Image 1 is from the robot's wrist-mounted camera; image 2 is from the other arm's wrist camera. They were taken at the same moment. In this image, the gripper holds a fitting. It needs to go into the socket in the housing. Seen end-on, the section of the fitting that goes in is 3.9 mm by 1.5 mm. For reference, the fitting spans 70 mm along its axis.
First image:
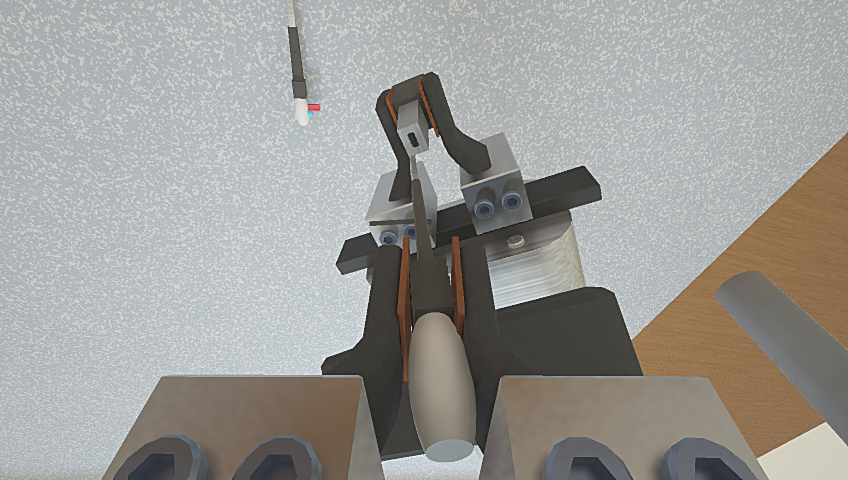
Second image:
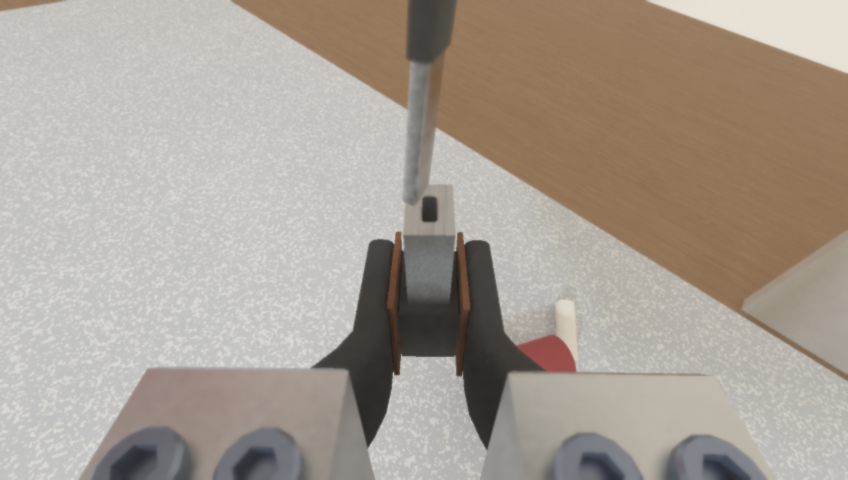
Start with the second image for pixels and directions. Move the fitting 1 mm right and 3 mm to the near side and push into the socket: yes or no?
No. That move goes the wrong way. Swing the fitting's tail end 5 degrees left and 3 degrees to the near side, pivoting on its tip. Turn it 21 degrees counterclockwise, as seen from its tail end. Move the fitting 1 mm right and 3 mm to the far side. Then guide it straight in.
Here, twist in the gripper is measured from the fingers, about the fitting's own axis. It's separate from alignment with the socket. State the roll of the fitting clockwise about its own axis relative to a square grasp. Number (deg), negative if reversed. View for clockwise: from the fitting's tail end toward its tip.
0
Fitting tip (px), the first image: (412, 162)
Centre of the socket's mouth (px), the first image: (413, 140)
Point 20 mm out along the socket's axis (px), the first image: (412, 183)
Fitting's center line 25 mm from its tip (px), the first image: (419, 217)
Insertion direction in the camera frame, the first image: [-0.01, -0.67, 0.75]
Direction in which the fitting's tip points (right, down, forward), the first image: [-0.08, -0.60, 0.79]
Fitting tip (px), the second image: (415, 193)
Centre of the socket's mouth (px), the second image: (429, 208)
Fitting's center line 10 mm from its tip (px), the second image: (424, 97)
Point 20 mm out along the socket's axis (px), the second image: (431, 19)
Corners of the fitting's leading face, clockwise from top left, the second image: (416, 179), (429, 184), (415, 207), (401, 202)
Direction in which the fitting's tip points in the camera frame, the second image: [-0.09, 0.67, 0.74]
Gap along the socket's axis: 5 mm
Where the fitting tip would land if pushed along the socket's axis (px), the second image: (416, 228)
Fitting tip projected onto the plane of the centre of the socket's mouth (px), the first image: (412, 152)
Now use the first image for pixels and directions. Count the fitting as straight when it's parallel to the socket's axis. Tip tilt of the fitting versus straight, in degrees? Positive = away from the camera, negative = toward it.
+5°
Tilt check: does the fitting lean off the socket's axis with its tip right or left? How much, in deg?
4 degrees left
